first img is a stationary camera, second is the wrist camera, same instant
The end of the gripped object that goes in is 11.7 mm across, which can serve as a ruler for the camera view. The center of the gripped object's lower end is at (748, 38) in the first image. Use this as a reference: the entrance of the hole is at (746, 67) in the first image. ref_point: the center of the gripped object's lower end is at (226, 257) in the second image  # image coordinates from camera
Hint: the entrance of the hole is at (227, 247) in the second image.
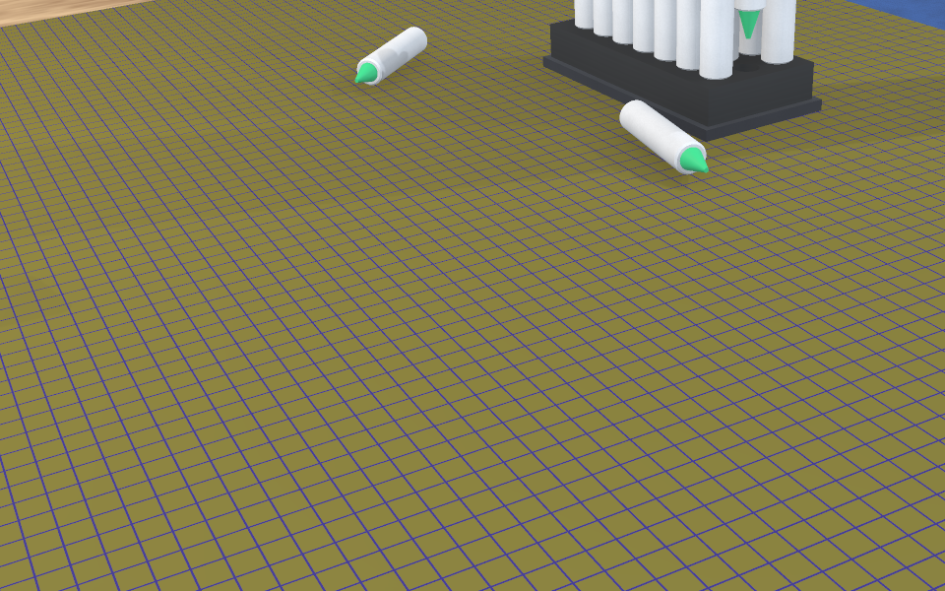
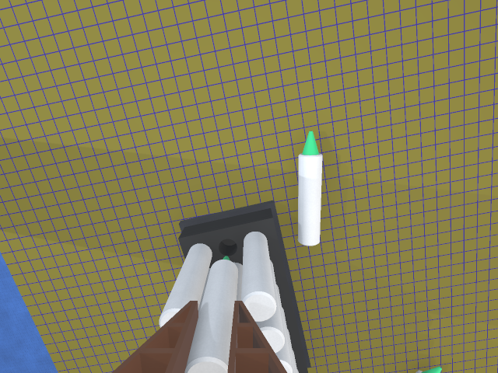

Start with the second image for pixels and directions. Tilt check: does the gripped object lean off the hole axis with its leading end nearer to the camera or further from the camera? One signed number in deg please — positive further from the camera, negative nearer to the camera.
0

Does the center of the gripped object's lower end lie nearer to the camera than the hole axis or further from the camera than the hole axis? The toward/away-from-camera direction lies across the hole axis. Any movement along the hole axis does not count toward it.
nearer
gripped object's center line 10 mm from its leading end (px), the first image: (748, 19)
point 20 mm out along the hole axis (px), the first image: (748, 29)
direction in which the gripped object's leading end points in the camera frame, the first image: [0.06, 0.88, 0.46]
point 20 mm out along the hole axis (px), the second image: (225, 262)
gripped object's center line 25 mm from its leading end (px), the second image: (222, 280)
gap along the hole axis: 15.9 mm
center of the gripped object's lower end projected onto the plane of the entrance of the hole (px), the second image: (228, 246)
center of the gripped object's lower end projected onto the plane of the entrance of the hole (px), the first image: (747, 68)

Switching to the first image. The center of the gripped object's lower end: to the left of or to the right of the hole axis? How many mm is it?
right, 0.2 mm
